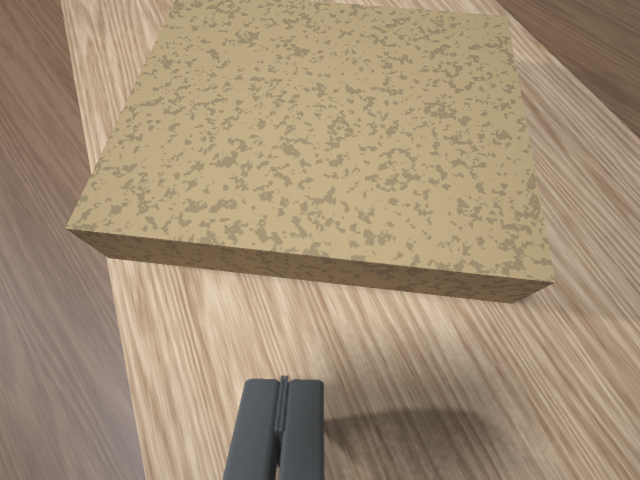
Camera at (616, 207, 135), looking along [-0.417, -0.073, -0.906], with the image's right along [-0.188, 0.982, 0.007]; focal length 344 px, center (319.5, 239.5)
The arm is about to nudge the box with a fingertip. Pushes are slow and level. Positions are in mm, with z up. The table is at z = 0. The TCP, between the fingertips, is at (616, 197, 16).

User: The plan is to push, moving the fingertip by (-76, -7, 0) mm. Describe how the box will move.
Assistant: It slides along with almost no turn.
